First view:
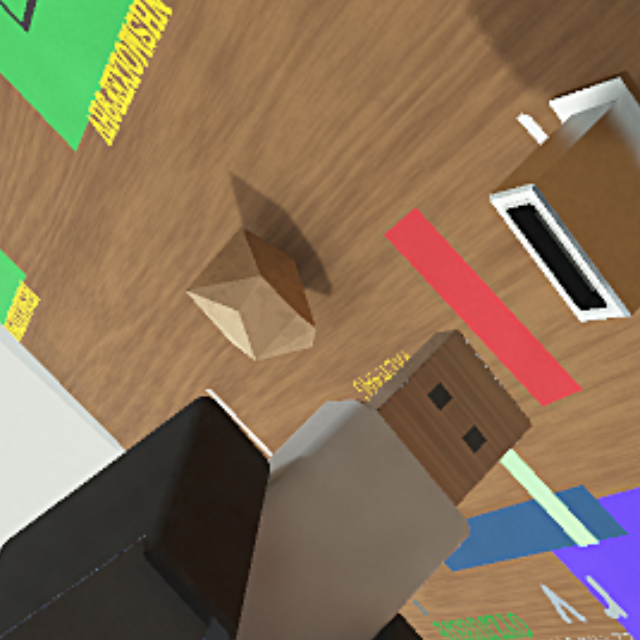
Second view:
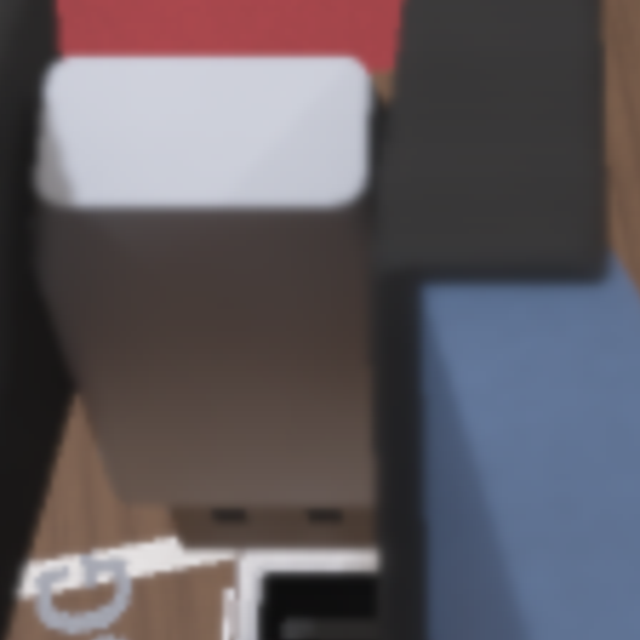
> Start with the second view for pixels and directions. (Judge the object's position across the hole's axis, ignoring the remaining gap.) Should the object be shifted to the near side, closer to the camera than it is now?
Yes
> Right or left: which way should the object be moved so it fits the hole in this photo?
right
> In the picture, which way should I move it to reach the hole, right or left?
right
